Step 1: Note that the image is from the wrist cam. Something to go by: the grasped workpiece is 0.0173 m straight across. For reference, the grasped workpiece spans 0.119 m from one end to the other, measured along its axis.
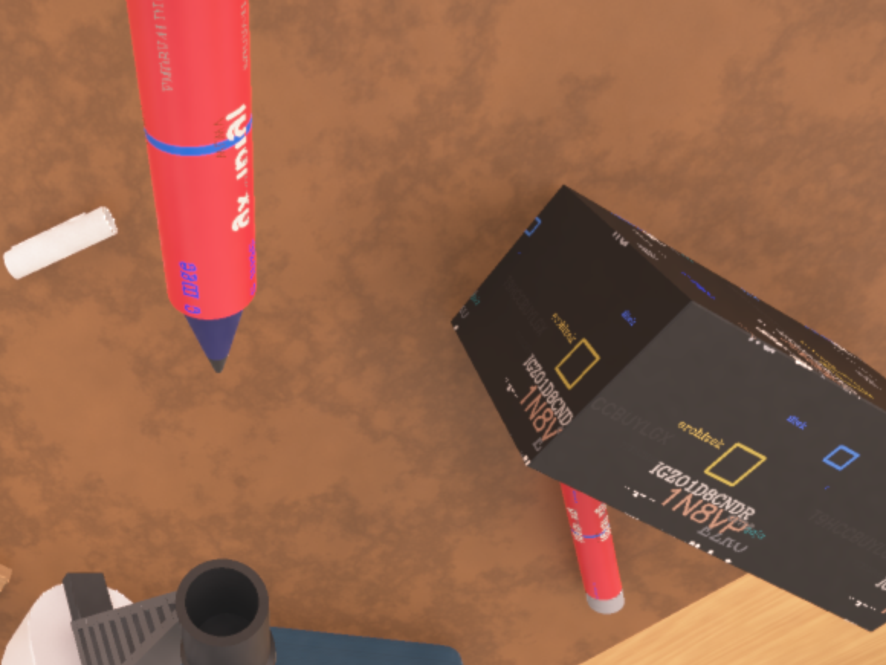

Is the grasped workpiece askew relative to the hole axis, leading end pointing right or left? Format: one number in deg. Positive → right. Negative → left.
0.0
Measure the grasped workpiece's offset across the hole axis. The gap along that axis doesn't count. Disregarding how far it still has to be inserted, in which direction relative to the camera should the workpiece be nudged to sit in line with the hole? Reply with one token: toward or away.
toward
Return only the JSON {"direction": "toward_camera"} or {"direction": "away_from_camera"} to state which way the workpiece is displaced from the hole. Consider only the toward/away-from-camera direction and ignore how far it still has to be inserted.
{"direction": "away_from_camera"}
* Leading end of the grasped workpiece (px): (218, 370)
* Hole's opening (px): (221, 601)
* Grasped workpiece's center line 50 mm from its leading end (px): (202, 174)
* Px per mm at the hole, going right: 4.0
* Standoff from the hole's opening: 57.9 mm
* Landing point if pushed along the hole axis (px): (230, 512)
